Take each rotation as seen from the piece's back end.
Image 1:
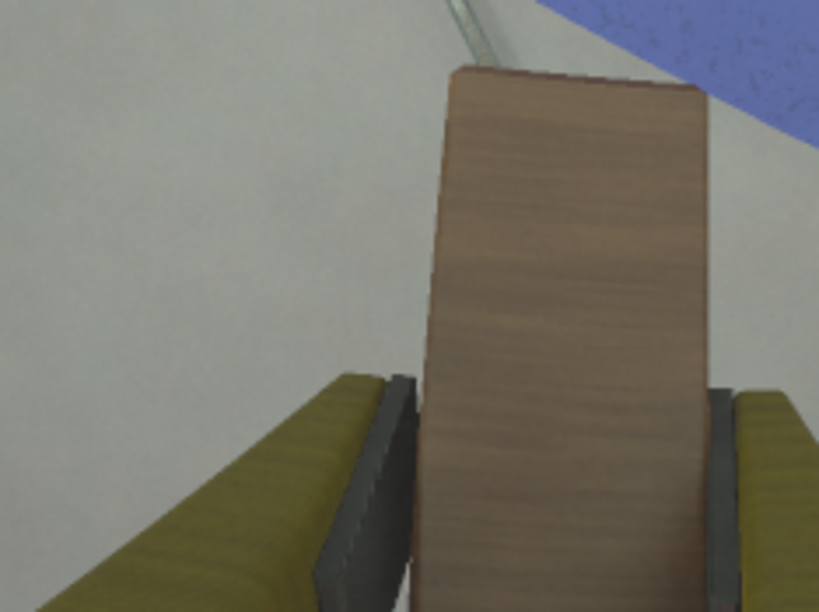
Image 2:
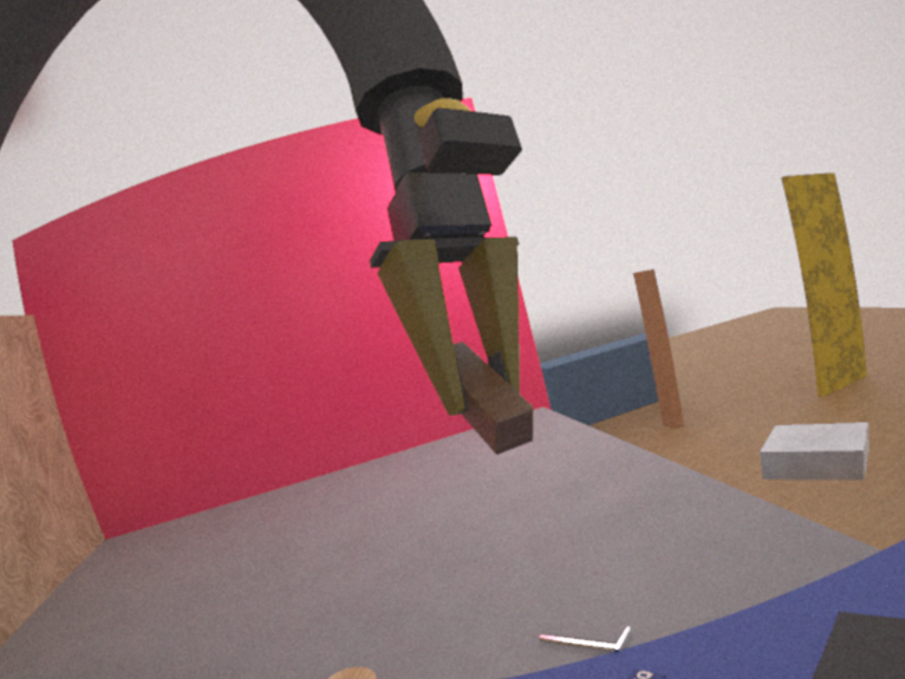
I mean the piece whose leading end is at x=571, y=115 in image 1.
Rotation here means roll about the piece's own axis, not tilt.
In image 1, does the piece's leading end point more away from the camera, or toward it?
away

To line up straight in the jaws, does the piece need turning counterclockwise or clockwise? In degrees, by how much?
counterclockwise, 10°

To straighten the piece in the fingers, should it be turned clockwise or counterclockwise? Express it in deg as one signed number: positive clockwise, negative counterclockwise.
-10
